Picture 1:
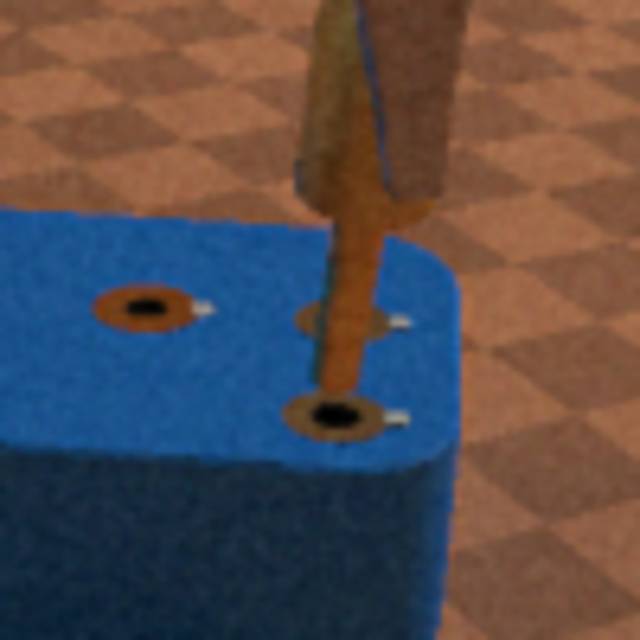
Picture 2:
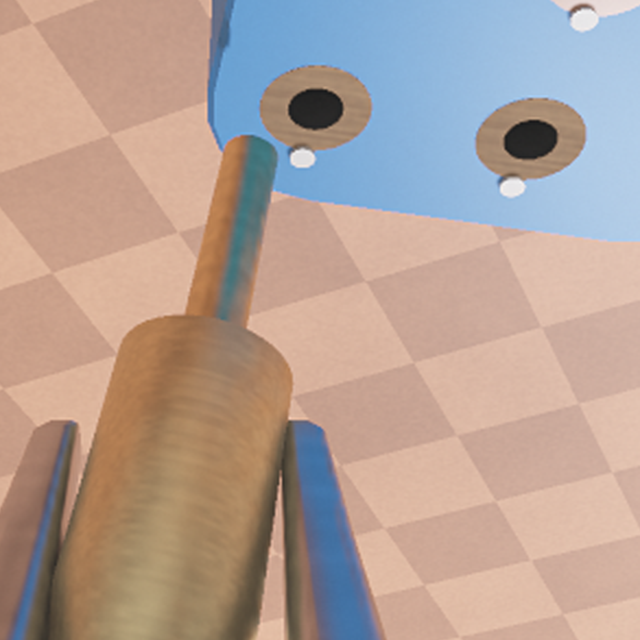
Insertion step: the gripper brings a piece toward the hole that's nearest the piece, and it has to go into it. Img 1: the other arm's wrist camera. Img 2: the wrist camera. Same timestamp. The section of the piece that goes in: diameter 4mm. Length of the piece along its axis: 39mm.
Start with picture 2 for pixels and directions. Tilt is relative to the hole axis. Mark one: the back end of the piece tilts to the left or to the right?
left
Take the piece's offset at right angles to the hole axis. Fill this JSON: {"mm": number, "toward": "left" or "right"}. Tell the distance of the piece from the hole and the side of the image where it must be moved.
{"mm": 4.8, "toward": "right"}
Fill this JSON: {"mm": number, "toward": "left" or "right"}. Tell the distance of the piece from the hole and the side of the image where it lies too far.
{"mm": 4.8, "toward": "left"}
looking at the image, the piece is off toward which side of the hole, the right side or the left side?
the left side
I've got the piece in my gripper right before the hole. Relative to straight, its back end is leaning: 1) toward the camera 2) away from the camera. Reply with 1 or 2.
2
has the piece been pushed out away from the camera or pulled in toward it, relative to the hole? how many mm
pulled in toward the camera, 1.4 mm
